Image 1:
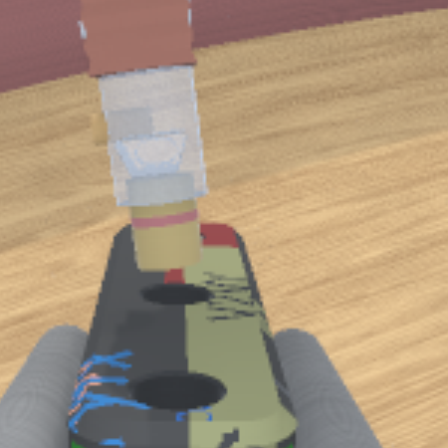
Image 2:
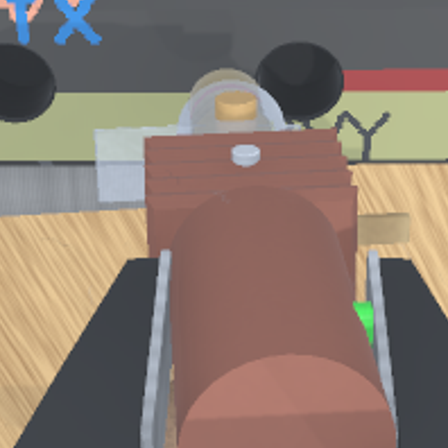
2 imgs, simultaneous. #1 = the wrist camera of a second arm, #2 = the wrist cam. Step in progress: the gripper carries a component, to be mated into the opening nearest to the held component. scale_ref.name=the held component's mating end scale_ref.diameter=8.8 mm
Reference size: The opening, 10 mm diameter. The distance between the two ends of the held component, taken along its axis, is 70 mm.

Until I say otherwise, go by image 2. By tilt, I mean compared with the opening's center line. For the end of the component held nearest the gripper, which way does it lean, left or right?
right
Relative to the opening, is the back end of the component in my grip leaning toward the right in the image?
Yes
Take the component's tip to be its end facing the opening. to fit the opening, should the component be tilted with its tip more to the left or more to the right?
right
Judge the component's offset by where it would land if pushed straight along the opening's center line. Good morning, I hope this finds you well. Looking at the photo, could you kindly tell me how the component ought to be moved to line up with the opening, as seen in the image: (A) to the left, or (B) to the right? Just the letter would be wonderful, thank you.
B
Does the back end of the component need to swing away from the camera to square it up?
Yes
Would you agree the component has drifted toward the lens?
Yes
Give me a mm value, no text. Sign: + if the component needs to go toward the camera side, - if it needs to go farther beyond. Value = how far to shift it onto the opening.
-1
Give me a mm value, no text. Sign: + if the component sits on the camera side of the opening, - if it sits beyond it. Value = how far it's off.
1
